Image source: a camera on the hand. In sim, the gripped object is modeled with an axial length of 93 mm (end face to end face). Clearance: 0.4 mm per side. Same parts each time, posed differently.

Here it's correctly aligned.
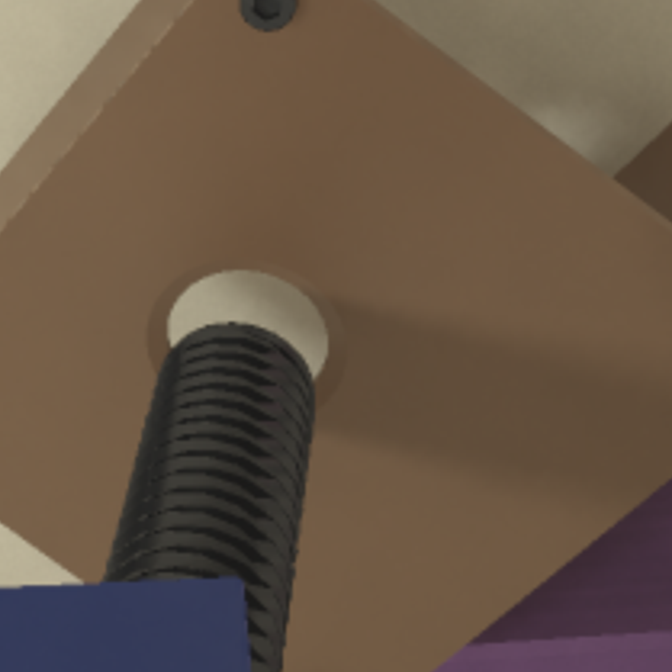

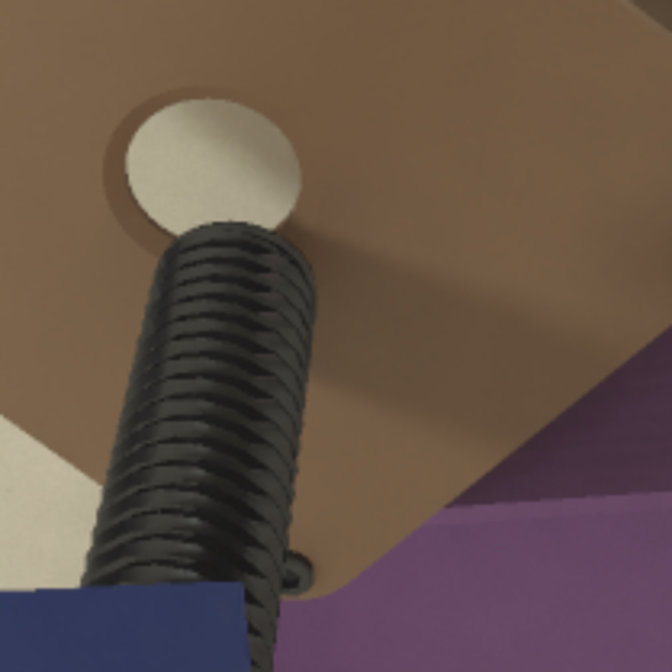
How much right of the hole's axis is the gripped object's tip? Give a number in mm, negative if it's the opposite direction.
4.4
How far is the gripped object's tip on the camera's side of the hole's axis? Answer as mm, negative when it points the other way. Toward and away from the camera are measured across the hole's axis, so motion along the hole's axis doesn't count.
-10.0
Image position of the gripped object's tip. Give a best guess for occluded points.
(236, 282)
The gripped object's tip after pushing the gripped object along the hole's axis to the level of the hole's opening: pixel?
(237, 278)

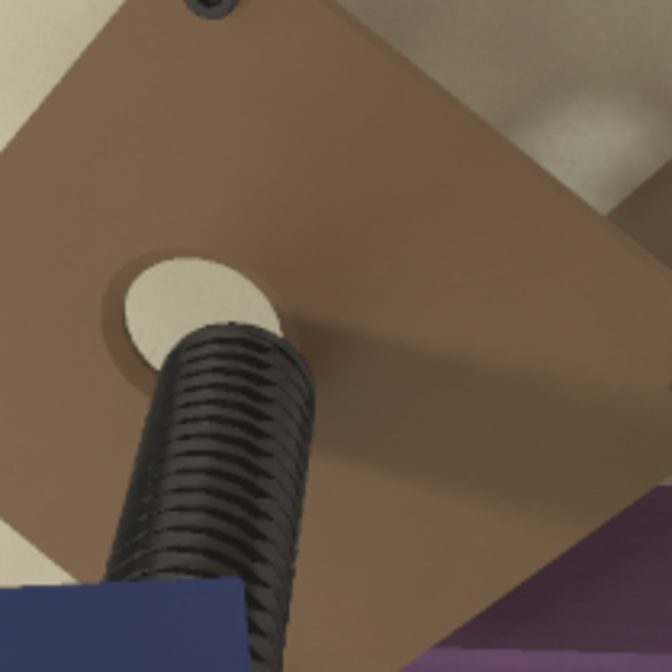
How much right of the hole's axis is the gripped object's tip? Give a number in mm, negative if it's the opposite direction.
5.7
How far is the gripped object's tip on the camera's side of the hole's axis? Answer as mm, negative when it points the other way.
-1.2
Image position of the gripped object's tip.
(237, 386)
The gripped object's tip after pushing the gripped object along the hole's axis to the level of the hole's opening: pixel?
(245, 368)

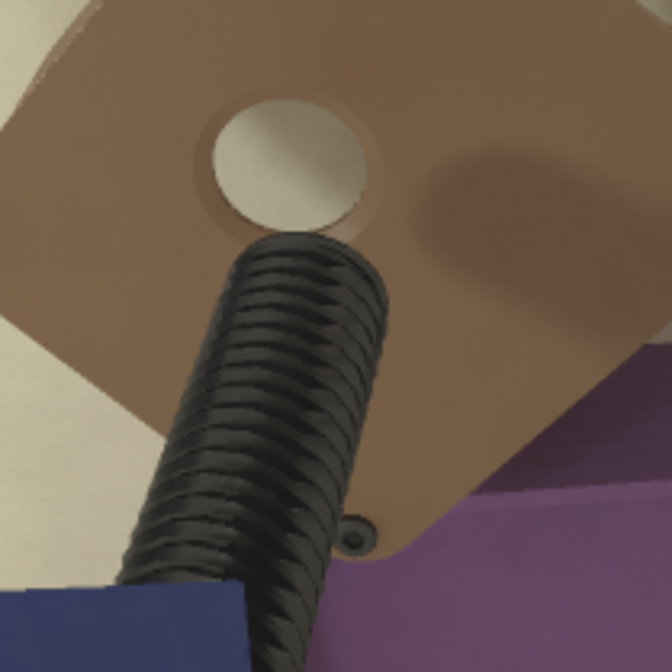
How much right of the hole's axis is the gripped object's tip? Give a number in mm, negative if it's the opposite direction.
4.9
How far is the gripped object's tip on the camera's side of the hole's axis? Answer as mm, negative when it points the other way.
0.9
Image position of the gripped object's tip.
(308, 294)
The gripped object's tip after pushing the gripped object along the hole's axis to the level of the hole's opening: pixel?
(333, 176)

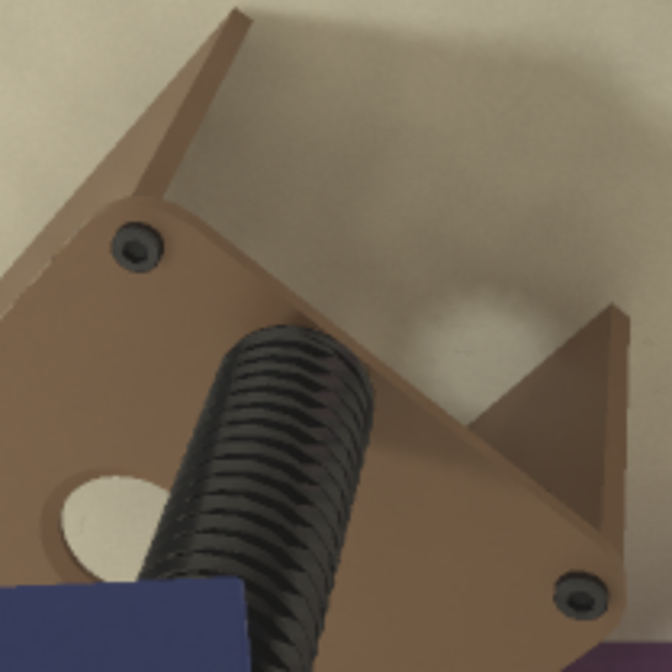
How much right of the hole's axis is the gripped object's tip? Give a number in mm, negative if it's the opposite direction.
10.7
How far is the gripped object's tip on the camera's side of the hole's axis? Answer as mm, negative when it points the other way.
30.8
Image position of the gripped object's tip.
(296, 389)
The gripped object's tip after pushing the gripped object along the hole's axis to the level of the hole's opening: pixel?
(304, 364)

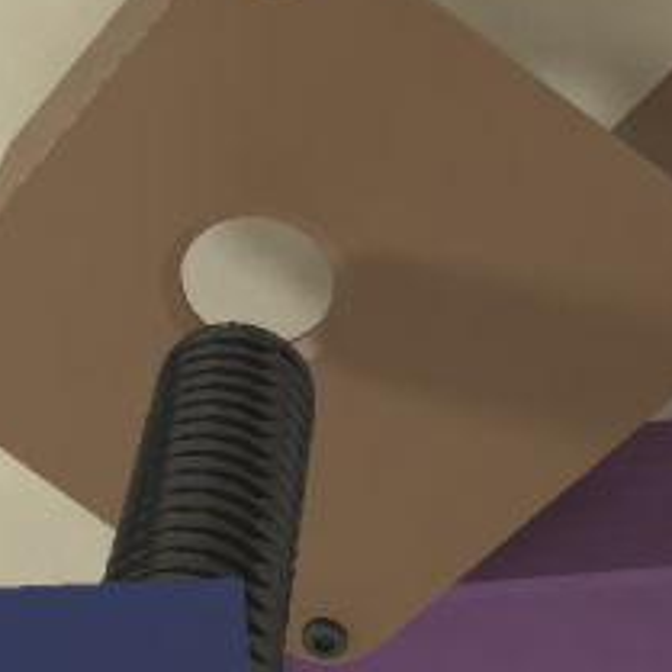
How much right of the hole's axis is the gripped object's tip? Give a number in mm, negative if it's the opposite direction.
0.1
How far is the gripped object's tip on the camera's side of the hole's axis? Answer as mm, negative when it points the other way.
0.0
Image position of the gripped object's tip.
(237, 386)
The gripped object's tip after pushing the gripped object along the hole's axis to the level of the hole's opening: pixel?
(255, 289)

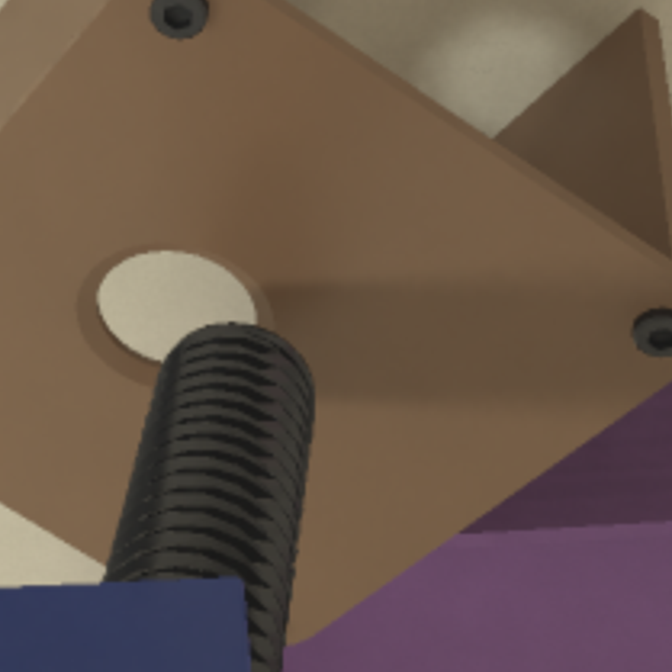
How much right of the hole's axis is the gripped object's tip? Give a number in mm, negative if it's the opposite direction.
7.5
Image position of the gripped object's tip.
(237, 386)
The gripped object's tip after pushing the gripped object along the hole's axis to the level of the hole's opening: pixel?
(245, 332)

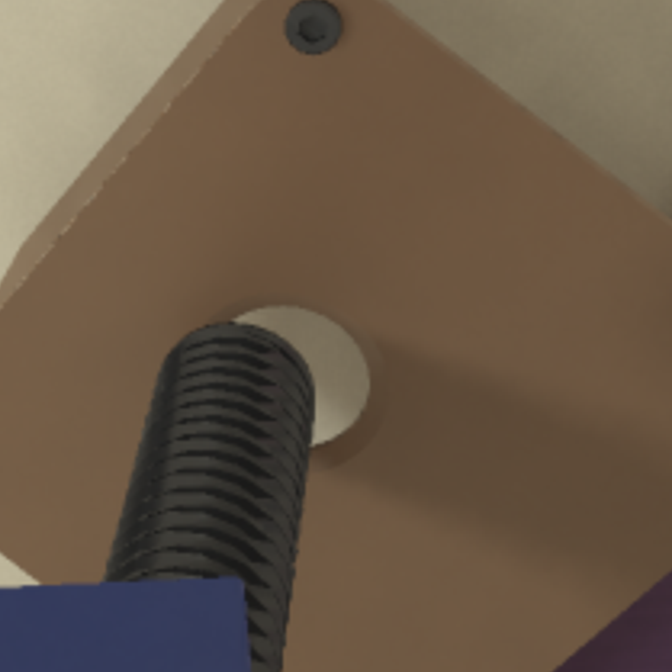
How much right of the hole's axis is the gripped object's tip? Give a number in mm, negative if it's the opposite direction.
-4.6
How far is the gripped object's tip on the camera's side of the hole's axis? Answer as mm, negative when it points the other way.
1.0
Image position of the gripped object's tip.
(237, 386)
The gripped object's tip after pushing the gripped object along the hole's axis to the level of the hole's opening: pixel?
(242, 366)
